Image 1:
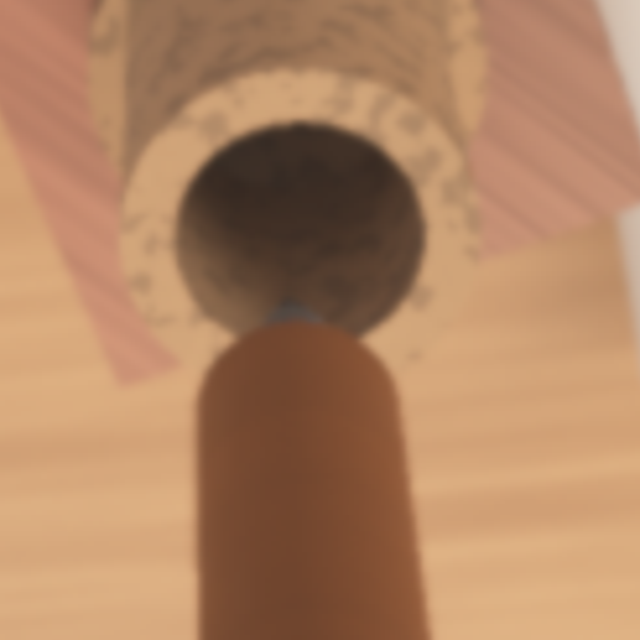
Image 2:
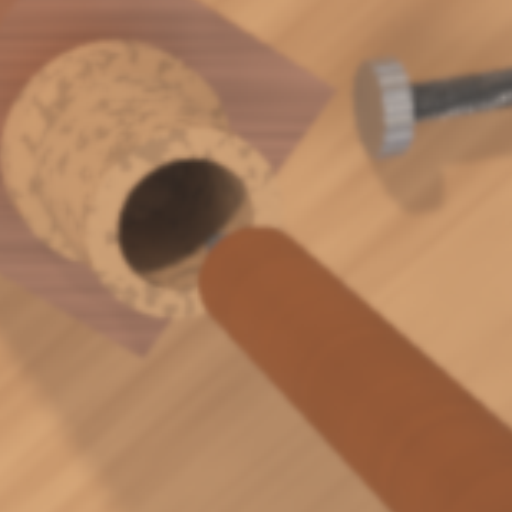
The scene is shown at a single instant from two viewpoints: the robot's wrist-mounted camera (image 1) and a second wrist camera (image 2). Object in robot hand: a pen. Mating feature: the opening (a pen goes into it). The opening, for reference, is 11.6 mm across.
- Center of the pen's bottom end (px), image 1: (289, 306)
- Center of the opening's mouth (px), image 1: (299, 238)
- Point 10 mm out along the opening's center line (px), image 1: (306, 324)
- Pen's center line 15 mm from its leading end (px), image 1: (300, 452)
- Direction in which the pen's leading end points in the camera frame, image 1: [0.09, -0.35, 0.93]
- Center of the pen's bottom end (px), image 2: (212, 239)
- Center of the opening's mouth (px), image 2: (185, 224)
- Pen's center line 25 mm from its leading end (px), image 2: (308, 333)
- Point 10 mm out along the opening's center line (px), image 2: (218, 257)
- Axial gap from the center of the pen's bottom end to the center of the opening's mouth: 7.0 mm
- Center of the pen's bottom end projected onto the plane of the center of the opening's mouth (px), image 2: (189, 216)
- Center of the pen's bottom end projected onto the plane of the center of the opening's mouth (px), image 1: (285, 246)

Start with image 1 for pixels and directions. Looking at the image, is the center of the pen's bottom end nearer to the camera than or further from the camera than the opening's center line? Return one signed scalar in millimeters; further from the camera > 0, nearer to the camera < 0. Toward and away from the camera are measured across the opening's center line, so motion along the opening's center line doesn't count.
0.4

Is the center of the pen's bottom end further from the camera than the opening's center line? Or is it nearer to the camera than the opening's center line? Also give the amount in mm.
Further, 0.4 mm
